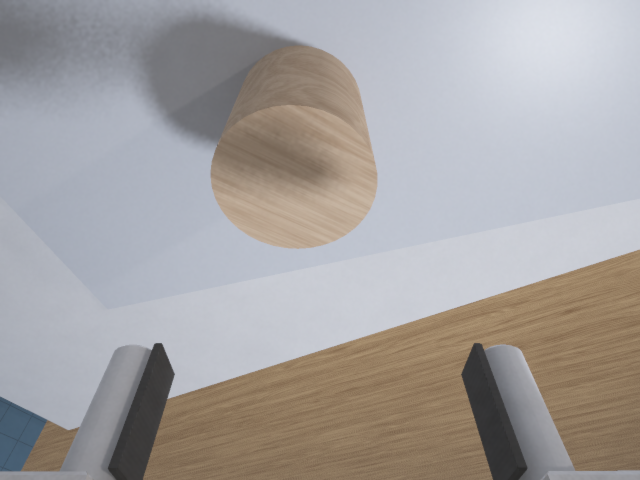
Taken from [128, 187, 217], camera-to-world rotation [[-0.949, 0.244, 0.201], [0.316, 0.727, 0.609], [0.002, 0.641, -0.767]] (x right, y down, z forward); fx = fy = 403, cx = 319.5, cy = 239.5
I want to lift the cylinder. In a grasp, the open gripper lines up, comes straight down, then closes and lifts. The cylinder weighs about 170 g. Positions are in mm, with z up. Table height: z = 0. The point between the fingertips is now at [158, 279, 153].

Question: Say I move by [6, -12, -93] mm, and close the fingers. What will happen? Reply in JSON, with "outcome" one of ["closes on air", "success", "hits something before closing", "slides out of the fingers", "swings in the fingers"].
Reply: {"outcome": "success"}

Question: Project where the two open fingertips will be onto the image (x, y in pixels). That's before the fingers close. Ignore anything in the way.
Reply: [202, 161] and [389, 162]
